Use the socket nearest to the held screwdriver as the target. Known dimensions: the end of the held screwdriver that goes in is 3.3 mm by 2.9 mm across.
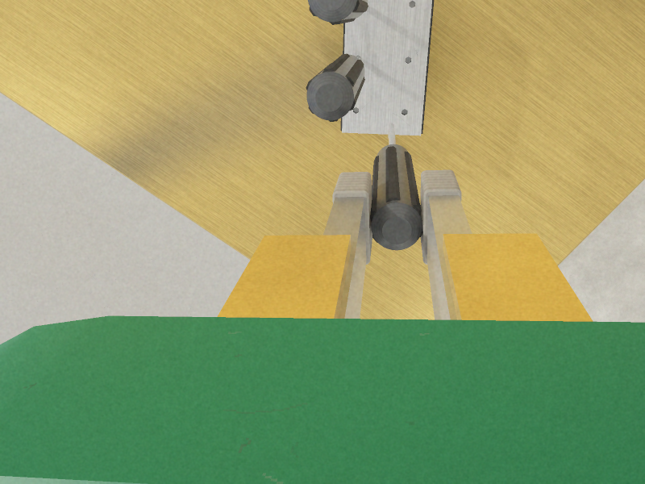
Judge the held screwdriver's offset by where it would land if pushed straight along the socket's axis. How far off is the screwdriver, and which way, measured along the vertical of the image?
4.2 mm toward the bottom

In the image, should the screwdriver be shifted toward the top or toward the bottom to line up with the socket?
Toward the top

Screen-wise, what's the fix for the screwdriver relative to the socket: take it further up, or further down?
Take it further up on the screen.

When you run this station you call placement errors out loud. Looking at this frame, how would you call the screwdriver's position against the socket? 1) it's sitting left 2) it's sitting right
1

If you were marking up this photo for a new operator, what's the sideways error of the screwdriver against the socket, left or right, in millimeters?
Left, 7.0 mm

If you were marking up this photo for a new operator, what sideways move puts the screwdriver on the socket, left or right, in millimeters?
Right, 7.0 mm
